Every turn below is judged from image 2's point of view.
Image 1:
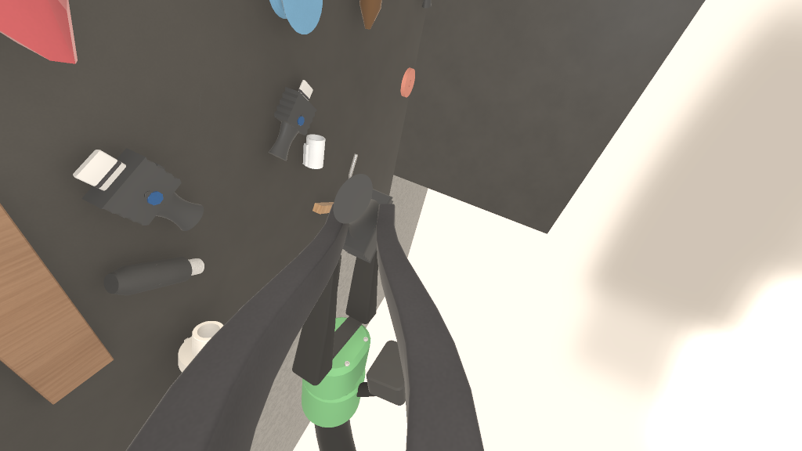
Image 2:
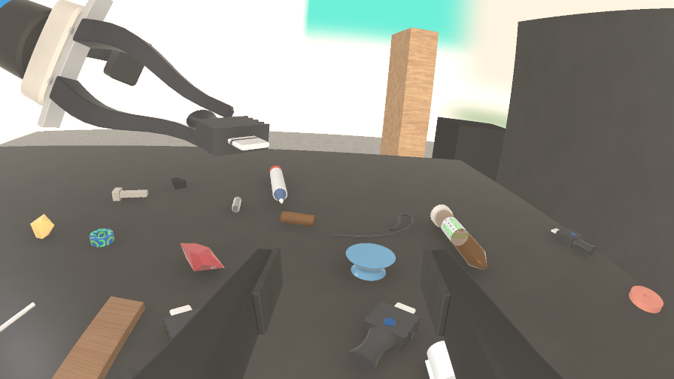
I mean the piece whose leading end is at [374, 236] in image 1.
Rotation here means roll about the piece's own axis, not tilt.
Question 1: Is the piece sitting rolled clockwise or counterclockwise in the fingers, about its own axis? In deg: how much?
Counterclockwise, 24°
